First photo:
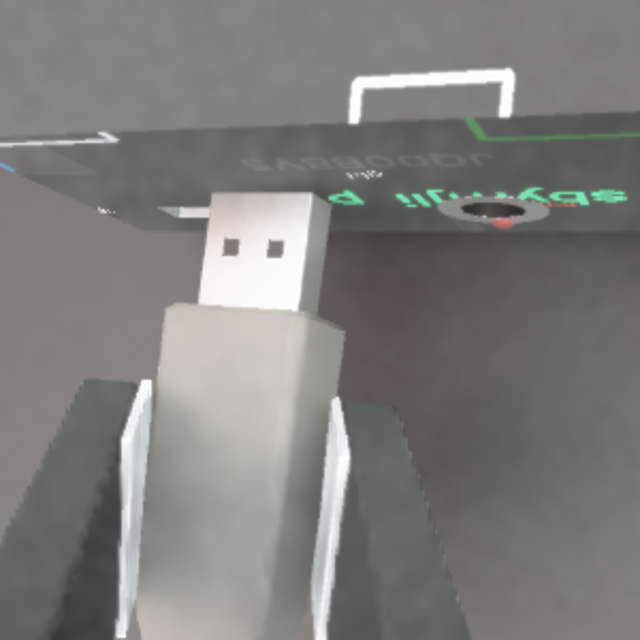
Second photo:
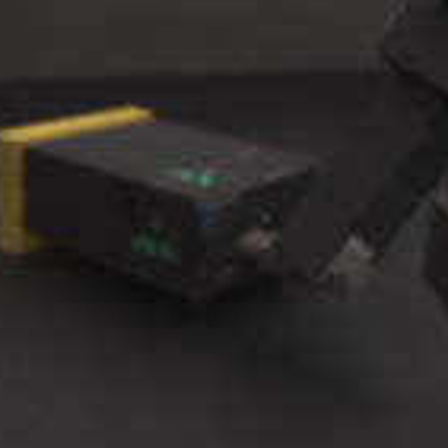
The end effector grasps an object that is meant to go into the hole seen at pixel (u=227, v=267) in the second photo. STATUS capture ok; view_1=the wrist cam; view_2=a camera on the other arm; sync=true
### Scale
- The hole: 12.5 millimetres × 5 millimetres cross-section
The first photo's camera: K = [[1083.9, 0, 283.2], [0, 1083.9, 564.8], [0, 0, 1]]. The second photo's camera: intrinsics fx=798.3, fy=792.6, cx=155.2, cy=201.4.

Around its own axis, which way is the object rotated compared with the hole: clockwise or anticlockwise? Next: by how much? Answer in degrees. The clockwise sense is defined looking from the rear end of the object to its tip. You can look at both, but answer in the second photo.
6° anticlockwise
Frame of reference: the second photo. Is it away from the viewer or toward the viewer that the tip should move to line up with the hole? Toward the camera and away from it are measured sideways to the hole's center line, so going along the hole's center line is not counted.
toward
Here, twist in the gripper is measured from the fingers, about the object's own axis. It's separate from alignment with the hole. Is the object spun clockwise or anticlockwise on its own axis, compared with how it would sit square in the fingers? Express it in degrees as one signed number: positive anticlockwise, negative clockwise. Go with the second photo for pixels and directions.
+32
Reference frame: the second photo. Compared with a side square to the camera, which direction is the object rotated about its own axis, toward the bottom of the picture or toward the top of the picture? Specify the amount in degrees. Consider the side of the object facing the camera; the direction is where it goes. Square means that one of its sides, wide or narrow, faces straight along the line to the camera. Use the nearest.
Hard to tell from this view: probably between 18° down and 59° down. A closer look or another angle would help.
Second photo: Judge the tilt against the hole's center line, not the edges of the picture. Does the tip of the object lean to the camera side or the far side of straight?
It leans to the far side, by 3°.
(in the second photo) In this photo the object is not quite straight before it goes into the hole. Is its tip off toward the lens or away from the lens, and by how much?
Away from the lens, 3°
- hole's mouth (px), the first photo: (215,211)
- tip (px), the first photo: (271,197)
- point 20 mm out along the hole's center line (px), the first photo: (201,390)
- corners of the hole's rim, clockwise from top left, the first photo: (156,206), (257,205), (275,216), (177,217)
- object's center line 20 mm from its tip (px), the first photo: (246,392)
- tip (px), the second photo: (246,240)
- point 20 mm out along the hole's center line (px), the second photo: (272,283)
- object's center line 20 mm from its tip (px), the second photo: (290,254)
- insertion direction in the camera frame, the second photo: [-0.73, -0.24, 0.64]
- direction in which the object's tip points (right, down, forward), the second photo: [-0.70, -0.22, 0.68]
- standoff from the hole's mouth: 0.4 mm
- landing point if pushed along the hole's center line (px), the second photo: (245,240)
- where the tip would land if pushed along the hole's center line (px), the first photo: (272,192)
